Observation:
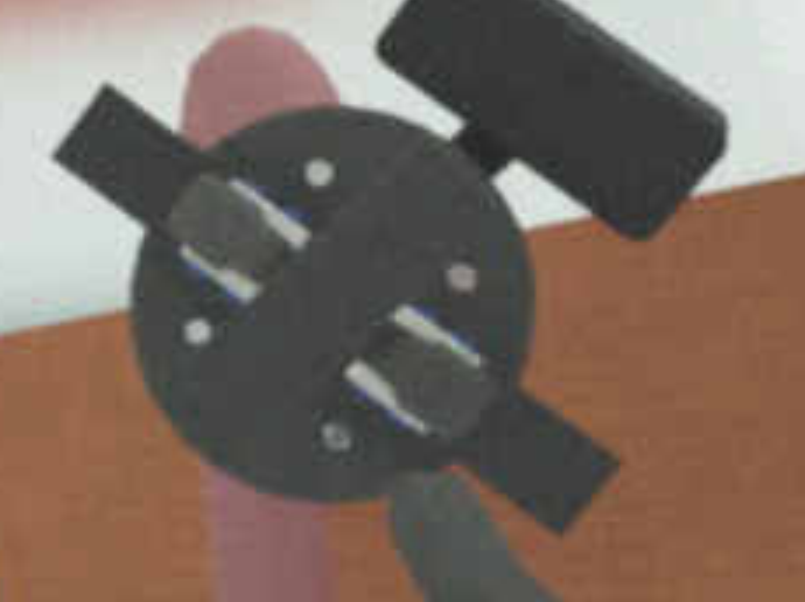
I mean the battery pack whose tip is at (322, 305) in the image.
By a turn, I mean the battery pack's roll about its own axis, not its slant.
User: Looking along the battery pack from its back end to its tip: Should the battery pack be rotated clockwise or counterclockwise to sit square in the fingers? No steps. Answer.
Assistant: Clockwise
